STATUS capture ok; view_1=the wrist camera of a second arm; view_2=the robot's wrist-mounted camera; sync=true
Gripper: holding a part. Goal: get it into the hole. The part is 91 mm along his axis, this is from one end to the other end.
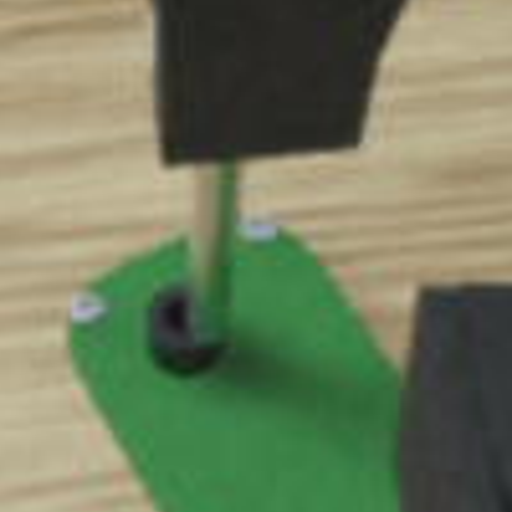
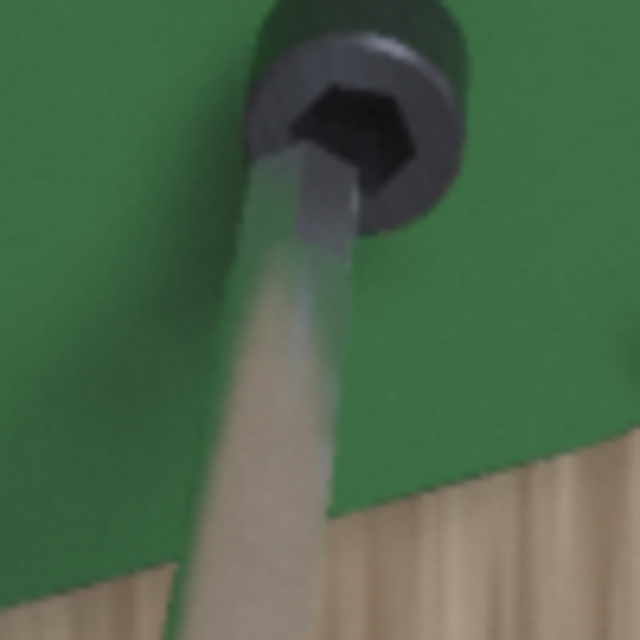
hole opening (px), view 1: x=184, y=315
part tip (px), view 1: x=207, y=326
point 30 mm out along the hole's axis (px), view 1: x=185, y=192
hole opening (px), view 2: x=352, y=140
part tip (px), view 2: x=304, y=191
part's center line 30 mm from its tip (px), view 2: x=252, y=537
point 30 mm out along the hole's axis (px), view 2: x=314, y=468
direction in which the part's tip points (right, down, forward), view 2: [0.07, -0.34, 0.94]
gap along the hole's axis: 0.0002 m
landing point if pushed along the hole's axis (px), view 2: x=305, y=189
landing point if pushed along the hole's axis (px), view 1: x=207, y=327
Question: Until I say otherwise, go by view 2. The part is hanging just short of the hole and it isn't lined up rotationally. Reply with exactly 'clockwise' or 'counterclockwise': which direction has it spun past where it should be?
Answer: clockwise
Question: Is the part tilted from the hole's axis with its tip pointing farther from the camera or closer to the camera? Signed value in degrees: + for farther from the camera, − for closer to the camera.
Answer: -1
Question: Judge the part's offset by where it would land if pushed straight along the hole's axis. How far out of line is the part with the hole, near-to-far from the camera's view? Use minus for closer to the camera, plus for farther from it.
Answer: +2.9 mm
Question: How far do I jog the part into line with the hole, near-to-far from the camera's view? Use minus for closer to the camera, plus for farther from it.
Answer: -2.9 mm
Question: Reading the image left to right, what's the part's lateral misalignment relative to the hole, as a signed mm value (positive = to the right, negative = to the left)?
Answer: -2.0 mm
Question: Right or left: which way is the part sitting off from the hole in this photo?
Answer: left
